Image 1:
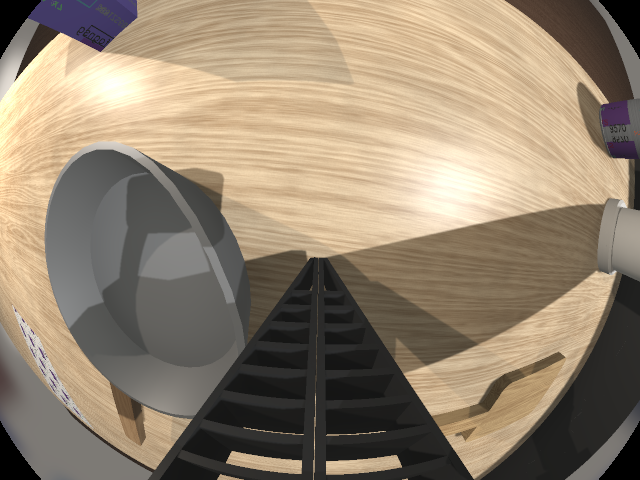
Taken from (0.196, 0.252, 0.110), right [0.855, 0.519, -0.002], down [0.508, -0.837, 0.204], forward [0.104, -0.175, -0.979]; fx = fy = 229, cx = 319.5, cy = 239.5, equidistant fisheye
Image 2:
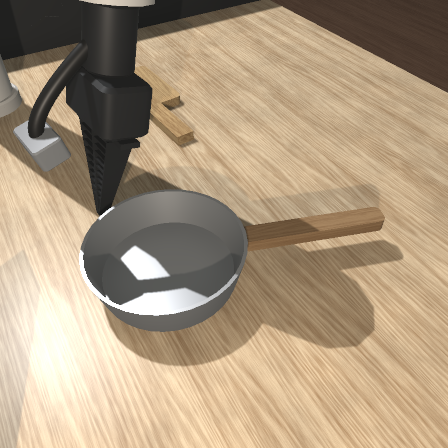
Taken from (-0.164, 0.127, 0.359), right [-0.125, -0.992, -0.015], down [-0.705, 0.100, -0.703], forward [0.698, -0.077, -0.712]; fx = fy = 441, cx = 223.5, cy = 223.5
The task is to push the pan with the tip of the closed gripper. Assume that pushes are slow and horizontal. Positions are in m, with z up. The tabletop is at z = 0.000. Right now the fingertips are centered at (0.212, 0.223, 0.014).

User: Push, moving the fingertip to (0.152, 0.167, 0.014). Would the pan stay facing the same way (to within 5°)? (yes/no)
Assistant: yes

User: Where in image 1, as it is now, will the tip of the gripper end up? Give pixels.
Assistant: (171, 294)

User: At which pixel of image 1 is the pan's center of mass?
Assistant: (136, 302)

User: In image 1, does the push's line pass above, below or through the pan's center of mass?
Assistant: Through it
